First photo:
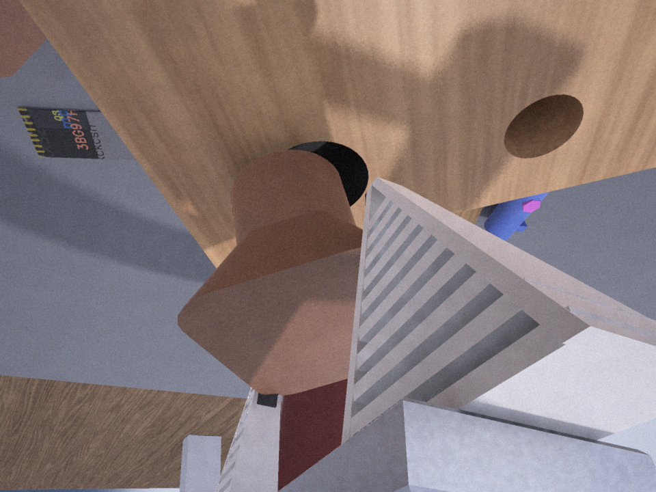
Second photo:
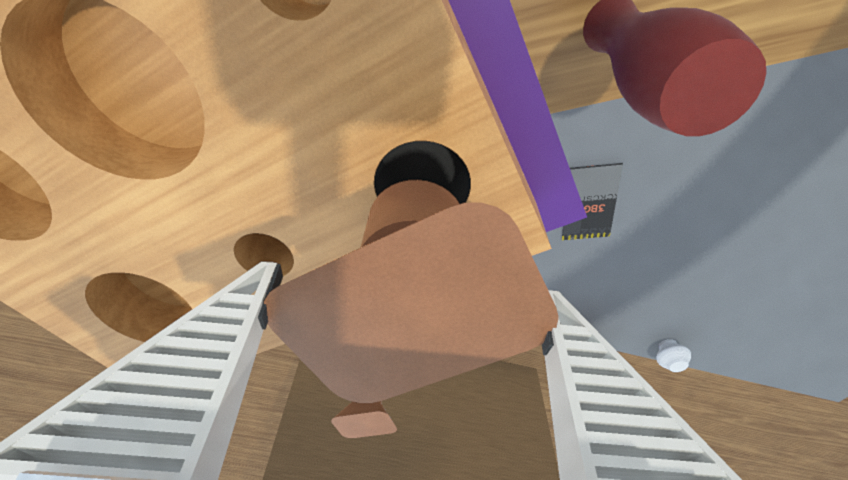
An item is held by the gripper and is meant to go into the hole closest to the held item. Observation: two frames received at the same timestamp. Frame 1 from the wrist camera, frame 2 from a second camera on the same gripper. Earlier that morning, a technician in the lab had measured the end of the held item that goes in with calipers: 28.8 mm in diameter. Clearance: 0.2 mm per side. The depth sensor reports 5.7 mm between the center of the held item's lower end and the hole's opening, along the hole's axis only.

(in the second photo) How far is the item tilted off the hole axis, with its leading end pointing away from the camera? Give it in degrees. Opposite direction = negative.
6

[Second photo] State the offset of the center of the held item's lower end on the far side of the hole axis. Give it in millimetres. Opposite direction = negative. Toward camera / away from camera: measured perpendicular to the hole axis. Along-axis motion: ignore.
9.4

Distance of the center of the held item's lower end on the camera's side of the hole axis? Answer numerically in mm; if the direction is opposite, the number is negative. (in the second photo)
-9.4

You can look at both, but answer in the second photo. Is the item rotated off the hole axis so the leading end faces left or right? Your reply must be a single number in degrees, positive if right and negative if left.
0

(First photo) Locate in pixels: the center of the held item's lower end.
[286, 190]

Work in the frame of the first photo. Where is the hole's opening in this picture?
[316, 183]

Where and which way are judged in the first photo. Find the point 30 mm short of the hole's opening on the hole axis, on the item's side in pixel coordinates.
[330, 271]

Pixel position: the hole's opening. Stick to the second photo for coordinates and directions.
[422, 185]

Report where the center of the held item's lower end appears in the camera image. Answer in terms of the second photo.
[416, 222]

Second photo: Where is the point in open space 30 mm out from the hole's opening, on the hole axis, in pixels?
[418, 248]

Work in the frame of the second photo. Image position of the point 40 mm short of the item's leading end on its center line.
[411, 310]

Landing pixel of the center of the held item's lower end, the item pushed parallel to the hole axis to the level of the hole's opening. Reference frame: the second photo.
[417, 211]

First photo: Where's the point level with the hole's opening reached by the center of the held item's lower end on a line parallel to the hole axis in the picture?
[284, 175]

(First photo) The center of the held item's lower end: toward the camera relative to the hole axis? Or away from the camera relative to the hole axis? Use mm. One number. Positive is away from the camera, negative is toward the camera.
-4.5

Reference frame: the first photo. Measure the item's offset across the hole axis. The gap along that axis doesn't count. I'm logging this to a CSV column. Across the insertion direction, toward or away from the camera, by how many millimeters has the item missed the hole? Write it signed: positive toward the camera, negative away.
4.5

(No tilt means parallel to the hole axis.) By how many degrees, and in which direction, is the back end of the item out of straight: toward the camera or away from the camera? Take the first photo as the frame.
3°, away from the camera
